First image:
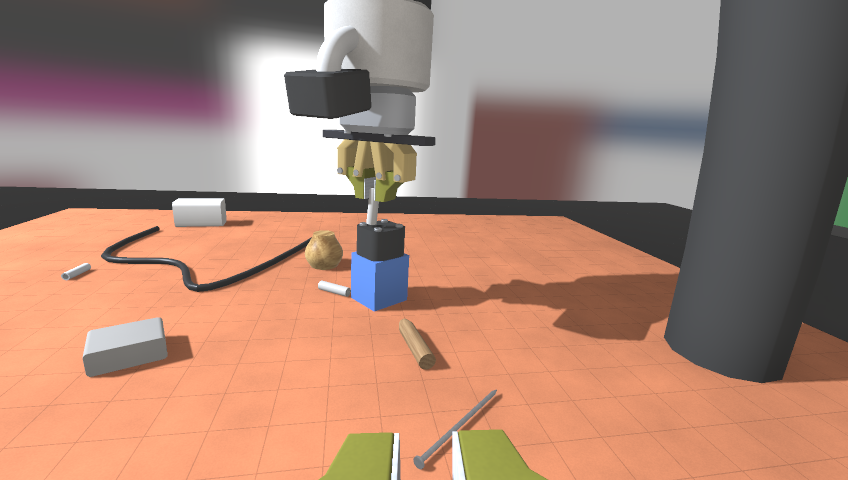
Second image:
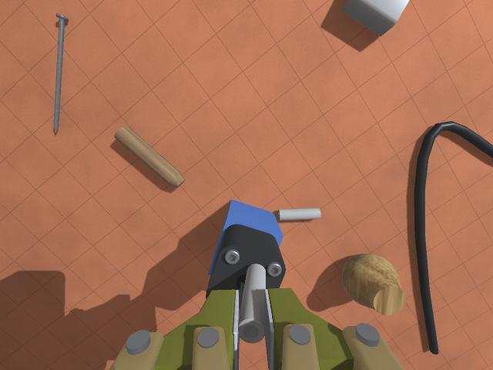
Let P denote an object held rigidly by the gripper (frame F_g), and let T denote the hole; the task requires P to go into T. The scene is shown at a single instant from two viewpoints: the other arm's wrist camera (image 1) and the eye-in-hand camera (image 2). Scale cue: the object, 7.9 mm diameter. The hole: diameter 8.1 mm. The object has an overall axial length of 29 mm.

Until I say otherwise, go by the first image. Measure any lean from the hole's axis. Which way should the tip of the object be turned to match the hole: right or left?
Right

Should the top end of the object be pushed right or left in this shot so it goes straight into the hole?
Left.
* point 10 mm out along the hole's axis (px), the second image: (245, 299)
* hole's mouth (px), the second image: (245, 282)
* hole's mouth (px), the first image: (381, 226)
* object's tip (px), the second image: (256, 272)
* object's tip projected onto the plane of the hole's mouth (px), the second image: (256, 268)
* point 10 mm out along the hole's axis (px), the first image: (381, 213)

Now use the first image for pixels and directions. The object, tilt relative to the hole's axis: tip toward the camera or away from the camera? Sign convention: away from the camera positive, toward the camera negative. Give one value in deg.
4.5
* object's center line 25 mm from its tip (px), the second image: (251, 321)
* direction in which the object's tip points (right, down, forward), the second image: [0.08, -0.17, 0.98]
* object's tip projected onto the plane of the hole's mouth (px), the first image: (371, 226)
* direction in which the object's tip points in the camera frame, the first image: [-0.15, 0.93, 0.35]

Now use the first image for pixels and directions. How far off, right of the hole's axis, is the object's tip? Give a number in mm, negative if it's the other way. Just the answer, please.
-8

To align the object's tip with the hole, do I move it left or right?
right
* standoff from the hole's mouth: 3 mm
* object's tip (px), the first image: (371, 223)

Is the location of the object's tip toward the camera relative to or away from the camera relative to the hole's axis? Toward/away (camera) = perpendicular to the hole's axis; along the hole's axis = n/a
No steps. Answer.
toward
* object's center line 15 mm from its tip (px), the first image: (373, 204)
